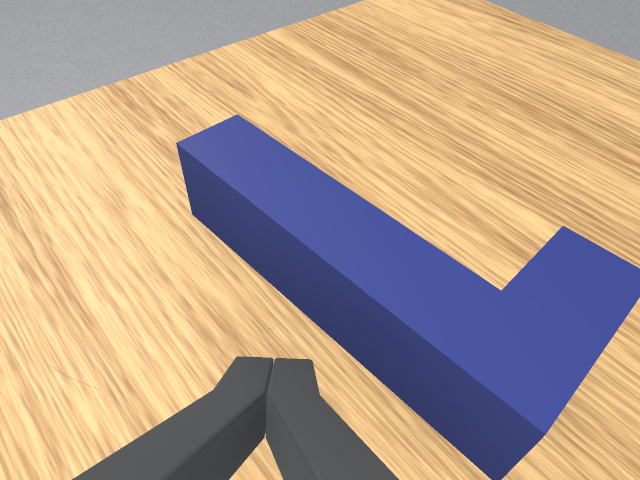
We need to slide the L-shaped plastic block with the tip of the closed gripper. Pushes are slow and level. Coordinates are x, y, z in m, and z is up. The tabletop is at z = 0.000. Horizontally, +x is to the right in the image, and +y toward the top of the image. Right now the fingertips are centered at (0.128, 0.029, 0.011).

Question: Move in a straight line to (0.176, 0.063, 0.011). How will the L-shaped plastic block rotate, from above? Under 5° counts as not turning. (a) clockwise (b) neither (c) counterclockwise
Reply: c

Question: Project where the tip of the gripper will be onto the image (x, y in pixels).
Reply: (434, 280)

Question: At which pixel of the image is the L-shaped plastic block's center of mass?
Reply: (385, 277)

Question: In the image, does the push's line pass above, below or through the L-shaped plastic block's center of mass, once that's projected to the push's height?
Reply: Below it

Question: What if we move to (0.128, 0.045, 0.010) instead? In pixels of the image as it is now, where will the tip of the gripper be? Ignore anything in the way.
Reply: (277, 326)
